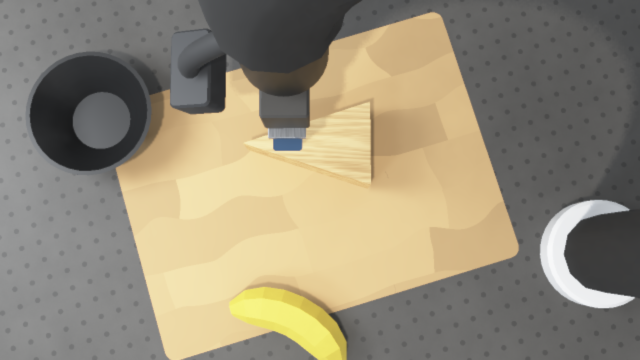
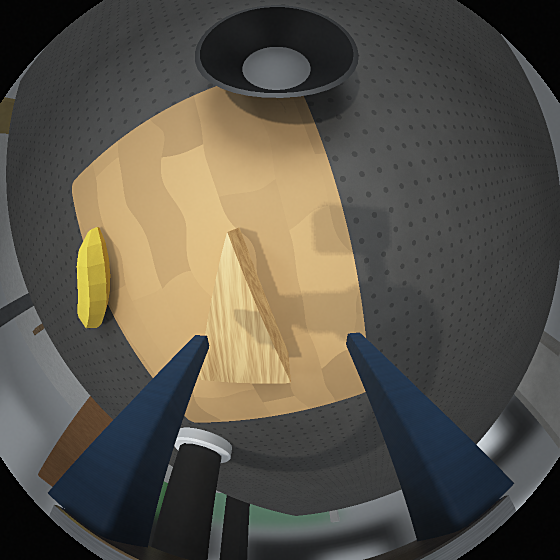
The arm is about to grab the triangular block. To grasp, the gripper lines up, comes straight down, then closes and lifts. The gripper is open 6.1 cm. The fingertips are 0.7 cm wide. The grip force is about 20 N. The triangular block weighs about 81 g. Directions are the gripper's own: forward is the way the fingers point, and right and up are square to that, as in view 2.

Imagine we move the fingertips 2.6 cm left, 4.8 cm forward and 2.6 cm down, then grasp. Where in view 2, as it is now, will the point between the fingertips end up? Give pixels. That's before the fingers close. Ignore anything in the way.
(240, 331)

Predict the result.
It's held firmly, and lifts cleanly.
